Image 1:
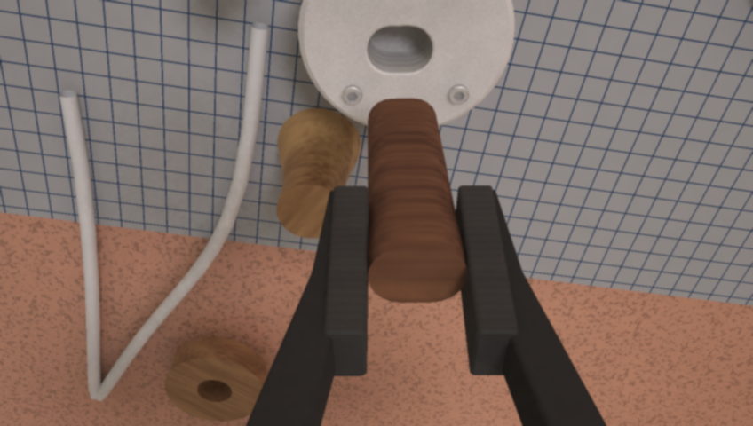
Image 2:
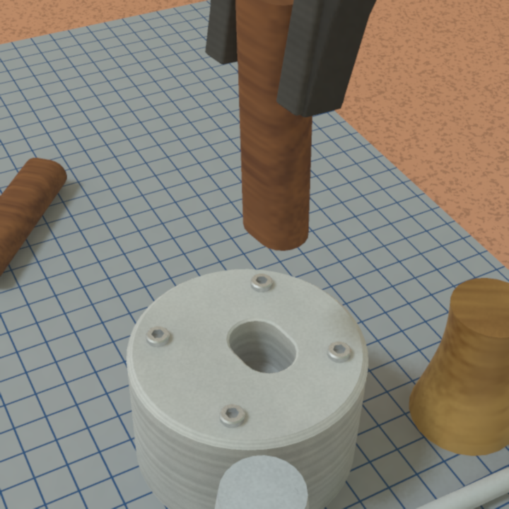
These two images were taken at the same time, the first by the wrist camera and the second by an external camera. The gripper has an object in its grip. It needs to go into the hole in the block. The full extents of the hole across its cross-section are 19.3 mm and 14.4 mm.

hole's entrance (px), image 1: (400,50)
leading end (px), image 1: (402,120)
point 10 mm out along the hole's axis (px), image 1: (401,65)
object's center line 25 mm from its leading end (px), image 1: (407,173)
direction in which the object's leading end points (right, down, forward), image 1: [-0.02, -0.56, 0.83]
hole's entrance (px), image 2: (262,344)
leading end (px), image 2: (275,227)
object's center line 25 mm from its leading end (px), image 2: (275,137)
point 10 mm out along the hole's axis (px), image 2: (263,317)
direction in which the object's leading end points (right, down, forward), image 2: [0.02, 0.74, 0.67]
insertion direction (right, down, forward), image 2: [-0.02, 0.75, 0.66]
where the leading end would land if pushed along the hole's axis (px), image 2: (269,342)
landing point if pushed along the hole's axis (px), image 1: (398,57)

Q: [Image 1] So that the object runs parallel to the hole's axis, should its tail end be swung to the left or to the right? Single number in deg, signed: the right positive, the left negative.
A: -1

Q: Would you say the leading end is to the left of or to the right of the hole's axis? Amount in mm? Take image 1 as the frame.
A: 1 mm left

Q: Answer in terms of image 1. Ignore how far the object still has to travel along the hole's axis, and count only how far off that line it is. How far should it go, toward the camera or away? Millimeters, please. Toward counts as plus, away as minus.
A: +2 mm

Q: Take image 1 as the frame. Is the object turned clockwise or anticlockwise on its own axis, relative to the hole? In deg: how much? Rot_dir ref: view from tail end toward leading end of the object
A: 0°

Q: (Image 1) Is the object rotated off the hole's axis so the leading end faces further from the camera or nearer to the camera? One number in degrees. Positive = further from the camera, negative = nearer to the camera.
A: +2

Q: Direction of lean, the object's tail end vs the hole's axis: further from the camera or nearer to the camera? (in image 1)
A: nearer

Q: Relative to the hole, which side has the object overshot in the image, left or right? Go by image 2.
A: Right
